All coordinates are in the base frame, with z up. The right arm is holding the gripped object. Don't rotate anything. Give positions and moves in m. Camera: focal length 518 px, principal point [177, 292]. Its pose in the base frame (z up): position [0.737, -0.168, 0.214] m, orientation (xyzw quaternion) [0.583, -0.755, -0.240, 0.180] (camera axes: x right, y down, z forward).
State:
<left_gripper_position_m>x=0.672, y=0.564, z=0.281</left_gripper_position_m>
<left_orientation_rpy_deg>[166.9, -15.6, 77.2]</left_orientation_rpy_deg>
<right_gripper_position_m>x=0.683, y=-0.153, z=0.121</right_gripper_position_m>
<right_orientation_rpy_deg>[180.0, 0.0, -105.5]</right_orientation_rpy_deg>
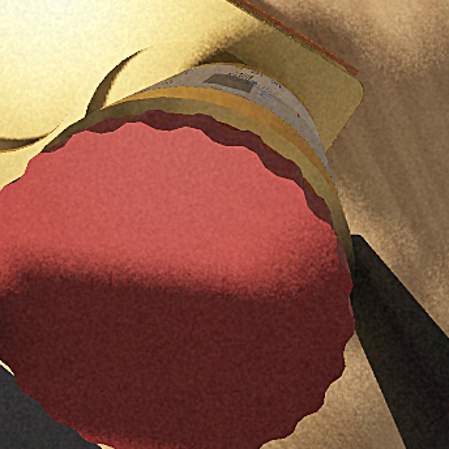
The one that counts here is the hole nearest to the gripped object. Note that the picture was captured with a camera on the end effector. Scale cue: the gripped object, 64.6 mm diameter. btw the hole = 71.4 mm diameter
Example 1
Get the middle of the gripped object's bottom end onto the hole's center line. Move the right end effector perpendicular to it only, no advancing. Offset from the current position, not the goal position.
x=0.004, y=0.013, z=0.000

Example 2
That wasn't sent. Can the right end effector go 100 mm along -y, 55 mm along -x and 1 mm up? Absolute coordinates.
x=0.628, y=-0.253, z=0.122

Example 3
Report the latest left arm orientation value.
[166.9, -15.6, 77.2]
